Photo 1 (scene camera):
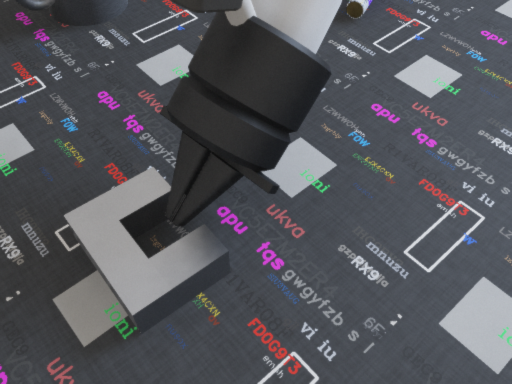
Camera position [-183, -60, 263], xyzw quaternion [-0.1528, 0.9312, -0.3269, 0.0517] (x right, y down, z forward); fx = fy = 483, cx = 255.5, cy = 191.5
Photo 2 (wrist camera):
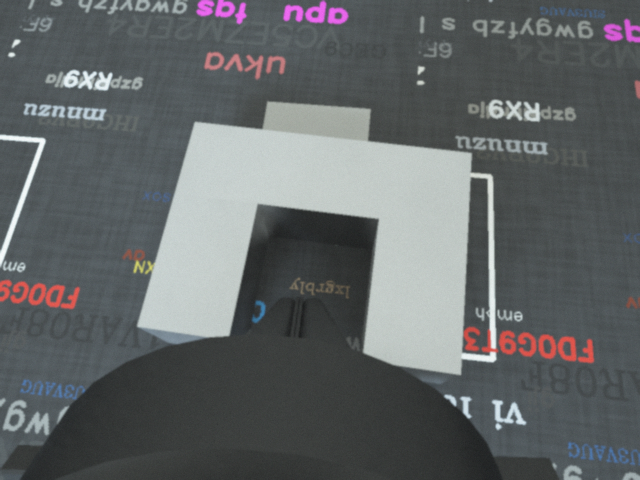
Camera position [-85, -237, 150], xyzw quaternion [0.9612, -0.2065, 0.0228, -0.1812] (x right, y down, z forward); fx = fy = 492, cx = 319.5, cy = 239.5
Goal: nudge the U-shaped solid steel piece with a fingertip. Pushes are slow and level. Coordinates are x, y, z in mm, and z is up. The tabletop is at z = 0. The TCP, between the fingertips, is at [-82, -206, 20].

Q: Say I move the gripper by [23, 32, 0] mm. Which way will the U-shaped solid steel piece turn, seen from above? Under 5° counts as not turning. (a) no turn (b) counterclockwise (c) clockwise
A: a

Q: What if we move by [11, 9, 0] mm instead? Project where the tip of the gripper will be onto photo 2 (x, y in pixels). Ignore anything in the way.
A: [323, 265]

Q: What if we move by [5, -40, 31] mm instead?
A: [395, 453]
